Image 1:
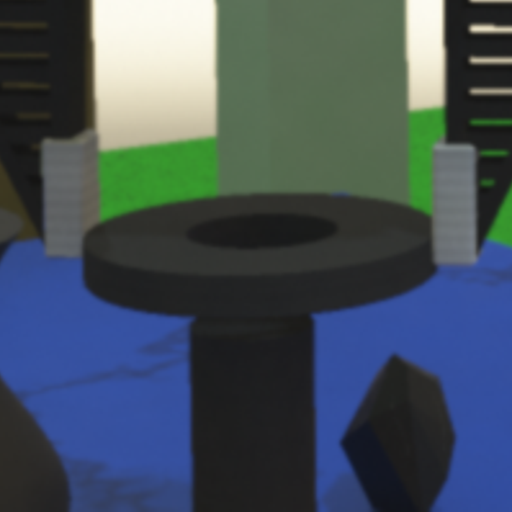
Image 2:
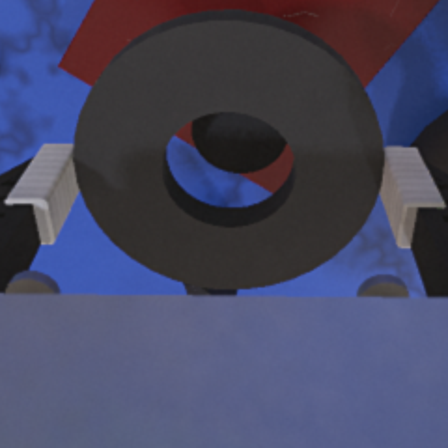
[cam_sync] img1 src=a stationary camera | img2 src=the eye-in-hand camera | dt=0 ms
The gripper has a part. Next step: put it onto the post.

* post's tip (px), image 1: (251, 323)
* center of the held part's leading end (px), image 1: (263, 271)
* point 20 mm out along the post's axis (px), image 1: (249, 198)
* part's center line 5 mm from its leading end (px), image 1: (262, 240)
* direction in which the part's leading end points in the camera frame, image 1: [0.00, 1.00, 0.08]
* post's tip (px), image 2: (240, 131)
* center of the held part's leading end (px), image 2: (230, 155)
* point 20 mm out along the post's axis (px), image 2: (237, 185)
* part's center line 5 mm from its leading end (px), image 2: (229, 168)
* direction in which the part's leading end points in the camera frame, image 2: [0.01, -0.50, 0.87]
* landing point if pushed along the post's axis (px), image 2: (231, 135)
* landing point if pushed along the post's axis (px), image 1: (263, 321)

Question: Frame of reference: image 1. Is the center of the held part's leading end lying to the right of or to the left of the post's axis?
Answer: right

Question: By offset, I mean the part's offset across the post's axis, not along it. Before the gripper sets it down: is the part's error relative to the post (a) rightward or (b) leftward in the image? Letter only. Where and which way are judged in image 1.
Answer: a

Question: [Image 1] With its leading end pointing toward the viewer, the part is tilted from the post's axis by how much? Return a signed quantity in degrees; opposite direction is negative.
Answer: 0

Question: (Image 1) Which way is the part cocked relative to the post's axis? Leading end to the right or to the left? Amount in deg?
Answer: 0°

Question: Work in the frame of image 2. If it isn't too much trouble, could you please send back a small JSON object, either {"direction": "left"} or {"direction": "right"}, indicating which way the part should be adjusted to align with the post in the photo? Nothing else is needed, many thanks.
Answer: {"direction": "right"}
